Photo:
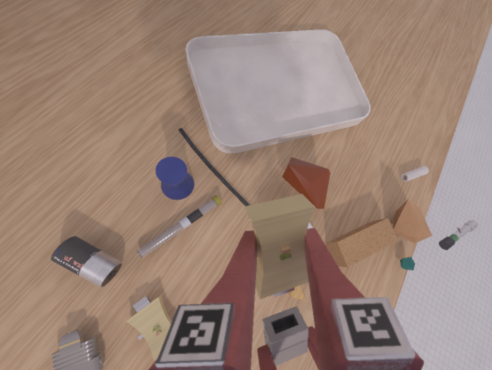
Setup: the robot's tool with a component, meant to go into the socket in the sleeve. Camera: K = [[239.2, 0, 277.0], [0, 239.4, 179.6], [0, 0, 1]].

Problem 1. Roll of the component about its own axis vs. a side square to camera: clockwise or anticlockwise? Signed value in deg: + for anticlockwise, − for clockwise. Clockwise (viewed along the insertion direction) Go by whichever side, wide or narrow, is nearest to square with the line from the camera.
+19

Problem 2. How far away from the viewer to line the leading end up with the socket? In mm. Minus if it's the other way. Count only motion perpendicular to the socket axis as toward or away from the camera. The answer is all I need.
-4.1

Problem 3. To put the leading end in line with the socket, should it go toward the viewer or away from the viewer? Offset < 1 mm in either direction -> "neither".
toward

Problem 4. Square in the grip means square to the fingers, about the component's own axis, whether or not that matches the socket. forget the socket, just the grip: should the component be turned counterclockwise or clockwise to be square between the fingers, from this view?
clockwise

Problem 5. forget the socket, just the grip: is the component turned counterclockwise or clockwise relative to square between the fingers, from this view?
counterclockwise

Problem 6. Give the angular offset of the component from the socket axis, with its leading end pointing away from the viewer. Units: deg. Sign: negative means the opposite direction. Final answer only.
0

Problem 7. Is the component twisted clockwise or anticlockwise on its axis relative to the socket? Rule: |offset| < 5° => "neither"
neither
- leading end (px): (283, 290)
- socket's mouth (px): (284, 323)
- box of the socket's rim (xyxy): [271, 314, 297, 333]
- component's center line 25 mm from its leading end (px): (281, 256)
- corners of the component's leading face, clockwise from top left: (271, 290), (290, 283), (294, 290), (274, 297)
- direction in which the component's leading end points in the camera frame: [0.04, 0.91, 0.41]
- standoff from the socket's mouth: 23.3 mm
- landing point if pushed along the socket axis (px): (284, 317)
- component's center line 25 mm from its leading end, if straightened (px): (281, 256)
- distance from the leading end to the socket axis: 4.1 mm
